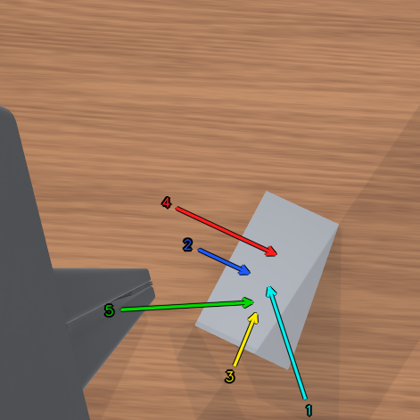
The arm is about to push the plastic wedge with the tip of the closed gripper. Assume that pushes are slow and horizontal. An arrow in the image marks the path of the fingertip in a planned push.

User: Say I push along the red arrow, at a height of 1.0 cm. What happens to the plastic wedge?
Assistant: It slides, and turns clockwise by about 35° (seen from above).
